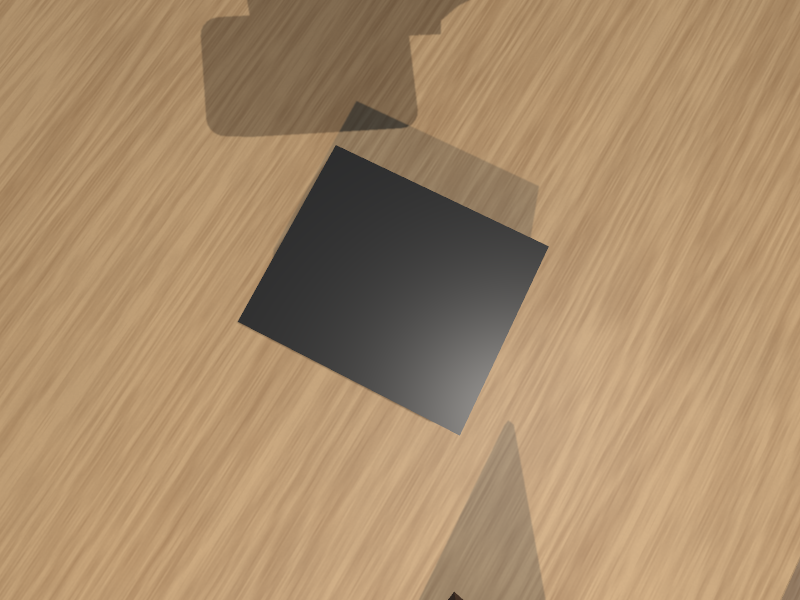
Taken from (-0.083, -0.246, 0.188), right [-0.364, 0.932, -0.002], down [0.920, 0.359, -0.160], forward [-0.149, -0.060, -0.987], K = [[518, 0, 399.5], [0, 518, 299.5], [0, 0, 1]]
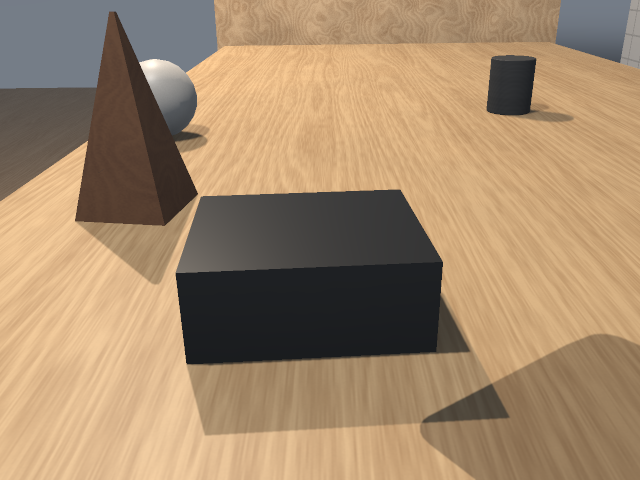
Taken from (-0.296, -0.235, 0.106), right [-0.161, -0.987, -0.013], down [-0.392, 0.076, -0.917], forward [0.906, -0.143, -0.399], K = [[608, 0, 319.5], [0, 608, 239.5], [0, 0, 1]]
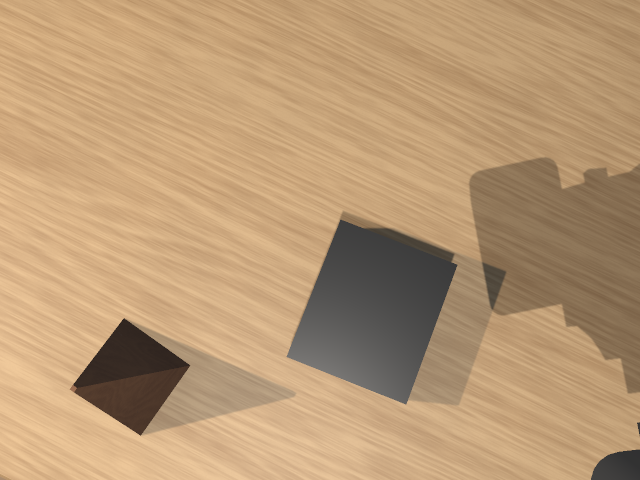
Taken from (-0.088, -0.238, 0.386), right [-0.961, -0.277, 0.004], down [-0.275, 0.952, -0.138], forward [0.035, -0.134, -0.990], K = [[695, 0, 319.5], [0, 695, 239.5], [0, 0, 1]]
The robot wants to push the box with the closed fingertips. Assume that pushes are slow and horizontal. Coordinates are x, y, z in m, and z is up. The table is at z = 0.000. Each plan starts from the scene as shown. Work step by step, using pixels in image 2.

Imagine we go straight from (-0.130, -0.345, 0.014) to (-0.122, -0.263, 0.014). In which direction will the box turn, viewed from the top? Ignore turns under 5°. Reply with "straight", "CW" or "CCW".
Center of mass: (306, 266)
Path: (569, 272) to (321, 283)
Looking along the push, its line passes 0.011 m left of the center of mass.
Pushing on the left turns it clockwise.
Answer: CW

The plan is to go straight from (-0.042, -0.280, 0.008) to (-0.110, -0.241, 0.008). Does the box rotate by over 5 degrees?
Center of mass: (306, 266)
Path: (331, 211) to (252, 289)
Looking along the push, its line passes 0.016 m right of the center of mass.
Pushing on the right turns it counterclockwise.
Answer: Yes.

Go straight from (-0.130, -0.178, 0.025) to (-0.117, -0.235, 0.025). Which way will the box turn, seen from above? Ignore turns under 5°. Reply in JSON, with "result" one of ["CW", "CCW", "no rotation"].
Center of mass: (306, 266)
Path: (35, 286) to (232, 251)
The line of the push goes through the center of mass.
That leaves almost no lever to turn it.
Answer: {"result": "no rotation"}
